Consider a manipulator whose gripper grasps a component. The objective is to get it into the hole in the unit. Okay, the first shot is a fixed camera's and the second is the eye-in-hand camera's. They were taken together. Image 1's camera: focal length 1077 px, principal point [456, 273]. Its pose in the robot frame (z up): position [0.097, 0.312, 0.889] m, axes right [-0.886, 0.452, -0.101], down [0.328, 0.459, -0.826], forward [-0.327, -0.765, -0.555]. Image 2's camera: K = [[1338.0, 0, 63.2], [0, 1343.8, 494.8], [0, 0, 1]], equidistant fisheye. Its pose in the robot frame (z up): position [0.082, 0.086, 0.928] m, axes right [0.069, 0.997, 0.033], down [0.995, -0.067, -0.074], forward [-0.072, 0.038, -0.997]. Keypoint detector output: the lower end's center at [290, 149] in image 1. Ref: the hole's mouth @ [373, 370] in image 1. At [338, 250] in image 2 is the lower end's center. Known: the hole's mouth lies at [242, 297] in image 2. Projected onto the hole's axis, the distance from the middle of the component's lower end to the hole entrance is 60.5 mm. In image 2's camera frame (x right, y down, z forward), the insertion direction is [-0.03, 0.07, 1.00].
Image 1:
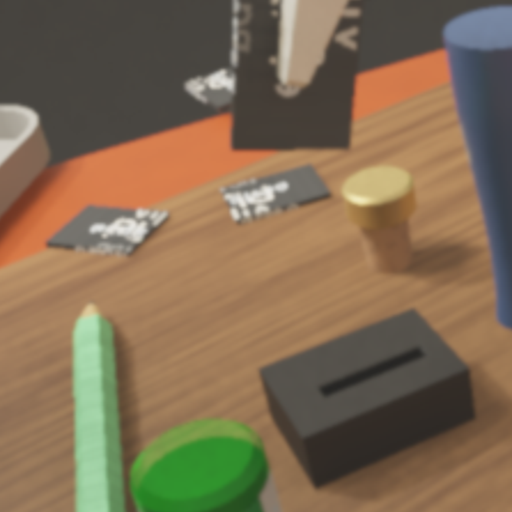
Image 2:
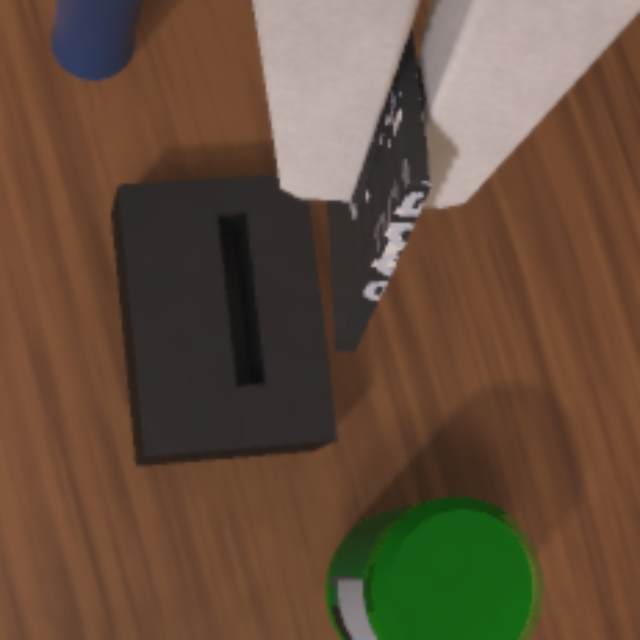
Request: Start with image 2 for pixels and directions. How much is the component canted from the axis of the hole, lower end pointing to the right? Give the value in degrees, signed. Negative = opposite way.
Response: 1
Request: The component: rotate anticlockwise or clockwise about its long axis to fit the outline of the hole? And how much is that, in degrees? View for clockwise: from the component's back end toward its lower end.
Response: 8° anticlockwise
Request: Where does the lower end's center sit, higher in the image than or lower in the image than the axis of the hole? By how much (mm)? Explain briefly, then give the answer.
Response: Lower end at [338, 250], hole at [242, 297]
Gap along the axis ≈ 60.5 mm
Pushed straight in, it lands at [245, 352]
Its miss has a component of 54.5 px toward the bottom of the picture
Scale that way ≈ 6.53 px/mm
Offset = 54.5 / 6.53 = 8.3 mm
So: 8.3 mm lower
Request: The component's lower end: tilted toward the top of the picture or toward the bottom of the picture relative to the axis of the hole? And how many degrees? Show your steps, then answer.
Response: Lower end at [338, 250]
30 mm back along its center line: [401, 81]
If it were straight, that would be at [419, 162]
The difference has a component of 85.2 px toward the top of the picture
At about 10.87 px/mm, that's 85.2 / 10.87 = 7.8 mm
Its back end leans asin(7.8 / 30) = 15° that way, so its lower end points toward the bottom of the picture
So: 15° down
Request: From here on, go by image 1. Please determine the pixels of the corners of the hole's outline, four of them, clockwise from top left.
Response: [318, 386], [419, 345], [427, 354], [325, 396]
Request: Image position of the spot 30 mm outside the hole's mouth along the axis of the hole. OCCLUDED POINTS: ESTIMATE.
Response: [353, 263]
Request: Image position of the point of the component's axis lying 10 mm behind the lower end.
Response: [293, 101]
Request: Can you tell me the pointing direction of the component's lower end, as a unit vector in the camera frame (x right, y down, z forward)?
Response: [-0.13, 0.89, 0.44]
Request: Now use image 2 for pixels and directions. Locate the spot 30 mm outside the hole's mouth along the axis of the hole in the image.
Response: [279, 247]
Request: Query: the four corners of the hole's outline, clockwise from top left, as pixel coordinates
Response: [218, 215], [246, 213], [265, 382], [237, 384]
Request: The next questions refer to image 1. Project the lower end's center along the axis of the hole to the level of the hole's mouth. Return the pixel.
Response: [339, 382]
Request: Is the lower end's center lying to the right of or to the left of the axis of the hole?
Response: left
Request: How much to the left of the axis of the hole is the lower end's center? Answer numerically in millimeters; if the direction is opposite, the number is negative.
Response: 8.1
